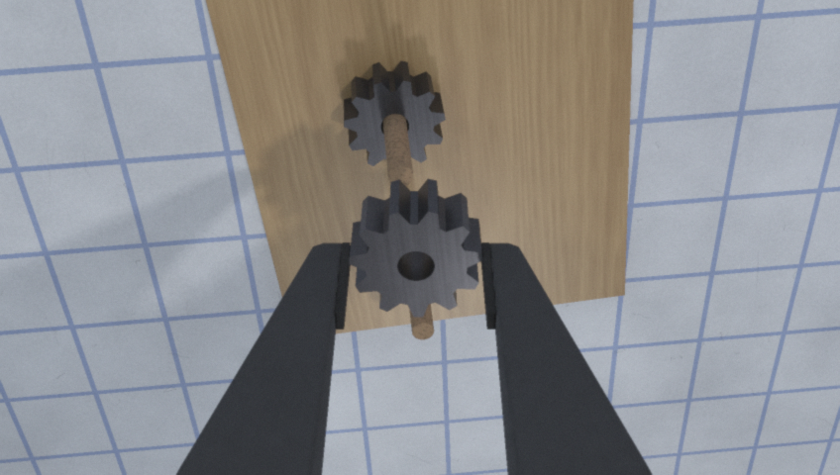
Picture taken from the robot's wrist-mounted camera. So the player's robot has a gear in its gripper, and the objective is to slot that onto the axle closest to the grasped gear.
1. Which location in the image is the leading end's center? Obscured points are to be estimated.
(416, 231)
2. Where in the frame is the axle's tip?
(400, 176)
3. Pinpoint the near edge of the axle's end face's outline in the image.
(399, 165)
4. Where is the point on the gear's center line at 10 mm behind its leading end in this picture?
(416, 261)
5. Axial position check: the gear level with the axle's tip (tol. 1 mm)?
no
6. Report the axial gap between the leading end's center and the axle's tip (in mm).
31.5 mm
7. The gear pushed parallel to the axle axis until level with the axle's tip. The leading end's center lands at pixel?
(406, 153)
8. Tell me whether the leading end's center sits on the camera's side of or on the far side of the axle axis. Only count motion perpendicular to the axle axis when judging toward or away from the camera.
camera's side
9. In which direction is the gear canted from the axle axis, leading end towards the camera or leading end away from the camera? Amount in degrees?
away, 0.5 degrees
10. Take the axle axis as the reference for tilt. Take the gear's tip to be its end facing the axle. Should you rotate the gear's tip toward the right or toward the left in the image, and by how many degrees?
Toward the left, 4.4°
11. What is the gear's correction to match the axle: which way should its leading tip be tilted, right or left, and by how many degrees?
Left, 4.4 degrees
